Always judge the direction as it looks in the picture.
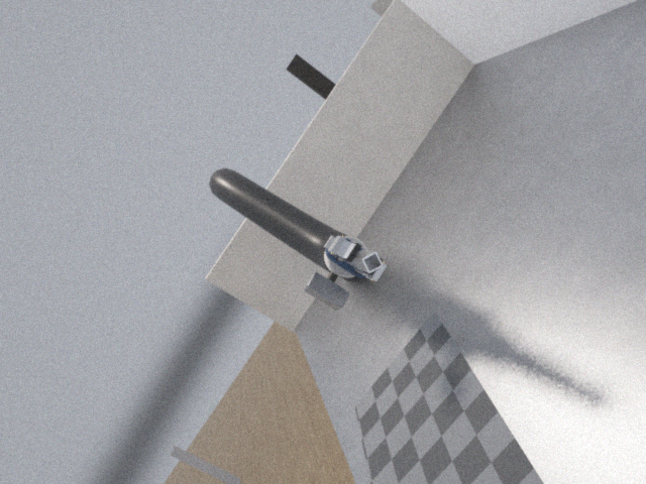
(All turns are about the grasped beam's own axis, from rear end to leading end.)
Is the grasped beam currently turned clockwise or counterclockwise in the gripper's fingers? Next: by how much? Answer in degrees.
Clockwise, 28.8 deg
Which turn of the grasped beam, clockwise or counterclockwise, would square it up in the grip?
Counterclockwise
